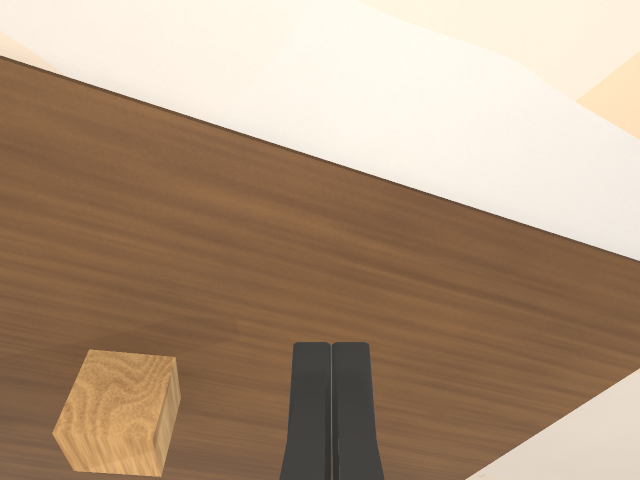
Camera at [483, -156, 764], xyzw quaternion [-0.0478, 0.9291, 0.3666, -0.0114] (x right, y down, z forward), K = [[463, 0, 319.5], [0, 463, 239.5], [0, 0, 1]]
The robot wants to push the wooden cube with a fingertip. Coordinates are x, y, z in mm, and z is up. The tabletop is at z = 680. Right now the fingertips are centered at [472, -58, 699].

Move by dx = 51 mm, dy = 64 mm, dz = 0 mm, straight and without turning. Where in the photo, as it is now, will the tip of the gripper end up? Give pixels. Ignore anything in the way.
[158, 449]

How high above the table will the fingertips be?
19 mm

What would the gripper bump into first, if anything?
The wooden cube

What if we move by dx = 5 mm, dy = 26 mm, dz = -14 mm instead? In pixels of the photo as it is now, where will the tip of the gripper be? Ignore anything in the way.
[305, 360]

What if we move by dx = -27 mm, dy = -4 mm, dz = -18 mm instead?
[431, 294]

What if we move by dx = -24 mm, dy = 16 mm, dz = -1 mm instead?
[411, 387]

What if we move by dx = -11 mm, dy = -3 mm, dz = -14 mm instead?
[373, 302]

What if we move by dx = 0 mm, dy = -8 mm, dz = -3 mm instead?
[335, 322]
